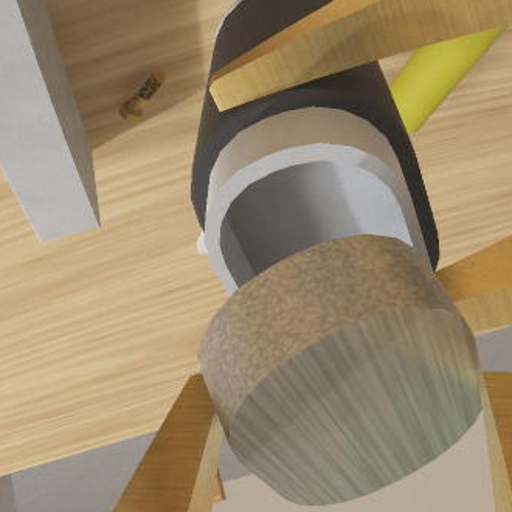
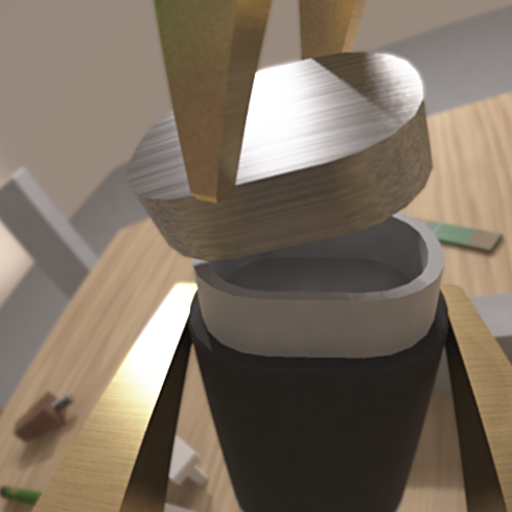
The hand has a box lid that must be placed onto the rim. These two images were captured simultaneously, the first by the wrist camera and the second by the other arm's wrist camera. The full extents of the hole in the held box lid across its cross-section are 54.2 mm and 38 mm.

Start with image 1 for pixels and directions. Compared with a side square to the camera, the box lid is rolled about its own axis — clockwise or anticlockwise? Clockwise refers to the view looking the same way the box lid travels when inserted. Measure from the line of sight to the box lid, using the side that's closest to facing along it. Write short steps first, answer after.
Across its leading end, its midline runs from [234, 408] to [437, 298]
Square to the camera, that would run from [232, 407] to [437, 300]
So it's rolled about 2° anticlockwise
Answer: Anticlockwise
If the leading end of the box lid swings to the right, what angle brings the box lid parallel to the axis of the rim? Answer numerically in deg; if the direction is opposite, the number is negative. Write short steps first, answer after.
Leading end at [335, 353]
10 mm back along its center line: [358, 398]
If it were straight, that would be at [340, 396]
The difference has a component of 17.2 px to the right
At about 6.06 px/mm, that's 17.2 / 6.06 = 2.8 mm
Its rear end leans asin(2.8 / 10) = 16° that way, so its leading end points to the left
Answer: 16
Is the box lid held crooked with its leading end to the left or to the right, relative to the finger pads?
Left
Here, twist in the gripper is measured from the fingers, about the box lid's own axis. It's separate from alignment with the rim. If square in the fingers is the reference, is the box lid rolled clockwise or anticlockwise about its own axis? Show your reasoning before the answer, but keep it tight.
Across its leading end, its midline runs from [234, 408] to [437, 298]
Square in the fingers, that would run from [225, 394] to [438, 316]
So it's rolled about 15° anticlockwise
Answer: Anticlockwise
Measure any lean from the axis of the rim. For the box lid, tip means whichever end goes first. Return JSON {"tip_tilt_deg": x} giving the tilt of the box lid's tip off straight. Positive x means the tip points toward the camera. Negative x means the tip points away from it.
{"tip_tilt_deg": 11}
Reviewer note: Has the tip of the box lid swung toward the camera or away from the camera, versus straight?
The tip has swung 11° toward the camera.
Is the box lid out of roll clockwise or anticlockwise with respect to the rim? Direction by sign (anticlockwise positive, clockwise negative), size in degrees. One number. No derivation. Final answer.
2
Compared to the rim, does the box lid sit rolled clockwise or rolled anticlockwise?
Anticlockwise
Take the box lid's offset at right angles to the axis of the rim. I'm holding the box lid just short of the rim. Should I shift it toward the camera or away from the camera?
I should shift it toward the camera.
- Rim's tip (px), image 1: [327, 273]
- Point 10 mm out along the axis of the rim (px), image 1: [332, 308]
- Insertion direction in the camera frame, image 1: [-0.12, -0.70, 0.70]
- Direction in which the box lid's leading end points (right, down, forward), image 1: [-0.41, -0.76, 0.51]
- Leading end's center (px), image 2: [290, 176]
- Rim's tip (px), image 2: [318, 245]
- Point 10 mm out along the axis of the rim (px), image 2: [317, 203]
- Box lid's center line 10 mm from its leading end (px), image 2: [275, 136]
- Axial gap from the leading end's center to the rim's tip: 15.3 mm
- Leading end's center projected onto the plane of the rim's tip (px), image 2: [292, 240]
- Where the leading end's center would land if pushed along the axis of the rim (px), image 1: [327, 297]
